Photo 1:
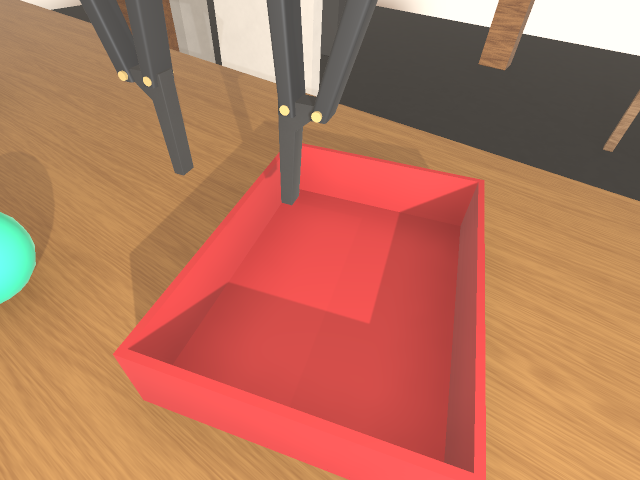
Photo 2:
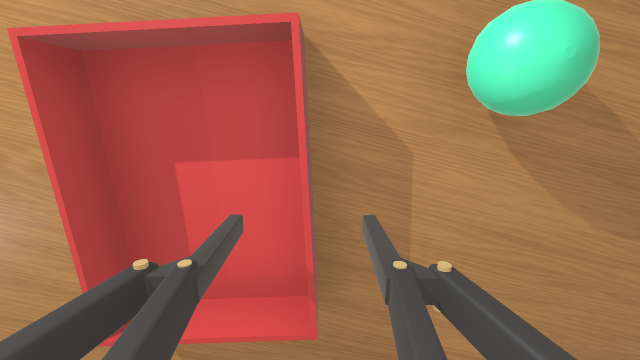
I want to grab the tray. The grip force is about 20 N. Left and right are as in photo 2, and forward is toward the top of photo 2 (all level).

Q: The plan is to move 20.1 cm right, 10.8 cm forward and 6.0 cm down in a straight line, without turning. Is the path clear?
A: No.
